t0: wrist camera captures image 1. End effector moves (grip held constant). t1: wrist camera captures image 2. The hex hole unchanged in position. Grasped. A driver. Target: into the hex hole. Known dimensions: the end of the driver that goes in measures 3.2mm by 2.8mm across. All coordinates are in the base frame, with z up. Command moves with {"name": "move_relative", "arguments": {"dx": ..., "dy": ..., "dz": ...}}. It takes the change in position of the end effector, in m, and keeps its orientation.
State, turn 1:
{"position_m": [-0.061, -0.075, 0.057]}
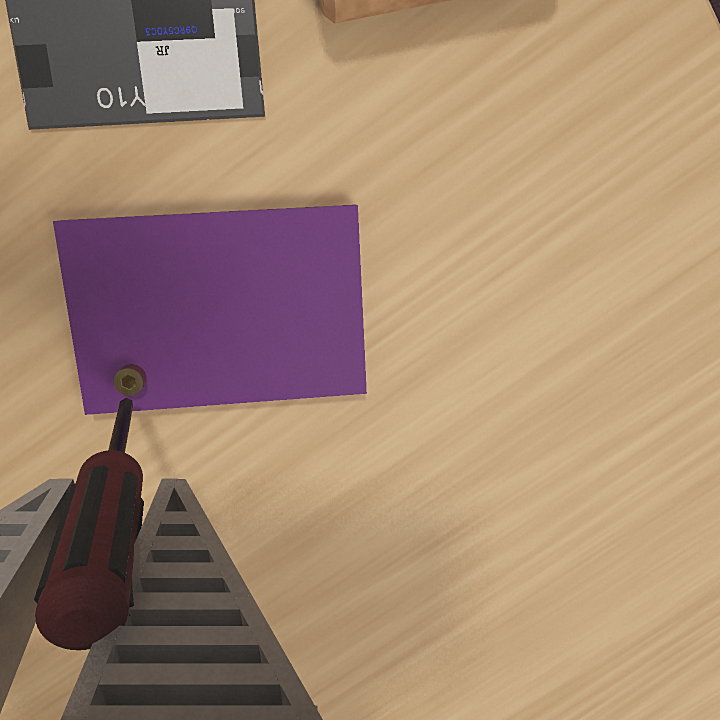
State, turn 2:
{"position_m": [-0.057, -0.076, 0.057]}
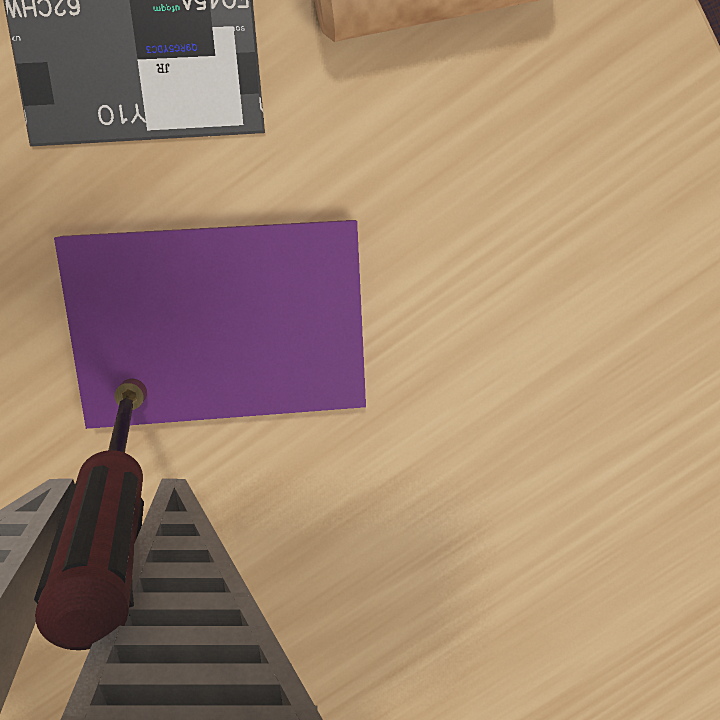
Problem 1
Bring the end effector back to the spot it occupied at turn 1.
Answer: {"name": "move_relative", "arguments": {"dx": -0.004, "dy": 0.001, "dz": 0.000}}
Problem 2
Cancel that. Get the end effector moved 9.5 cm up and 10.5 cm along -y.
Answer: {"name": "move_relative", "arguments": {"dx": 0.000, "dy": -0.105, "dz": 0.095}}
